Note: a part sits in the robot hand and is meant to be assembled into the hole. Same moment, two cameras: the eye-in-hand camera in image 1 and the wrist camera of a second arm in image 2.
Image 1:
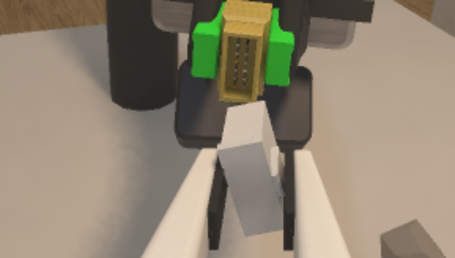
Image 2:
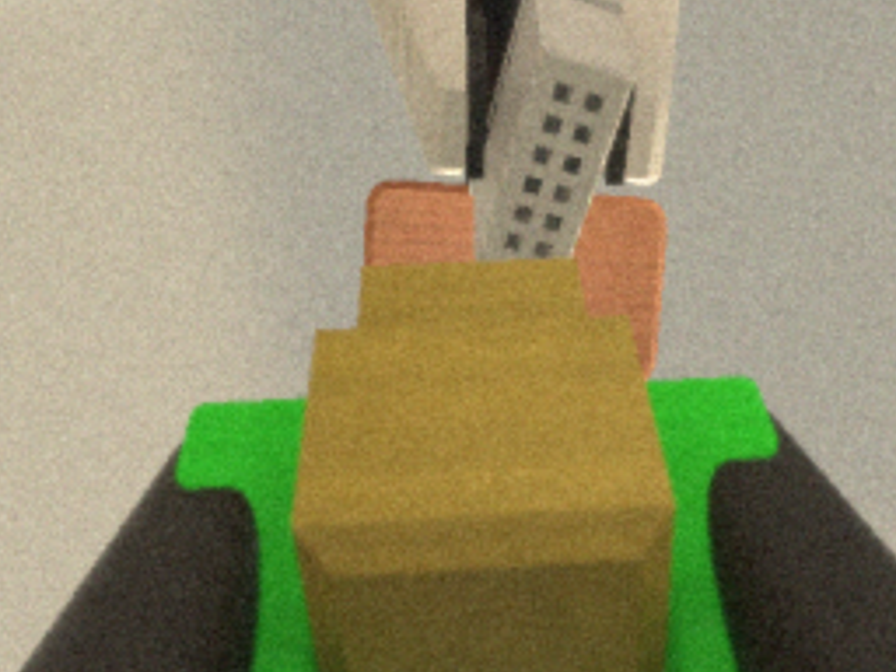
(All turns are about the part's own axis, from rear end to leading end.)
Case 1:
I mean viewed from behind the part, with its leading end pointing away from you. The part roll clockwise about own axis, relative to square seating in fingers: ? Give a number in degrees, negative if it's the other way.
-14
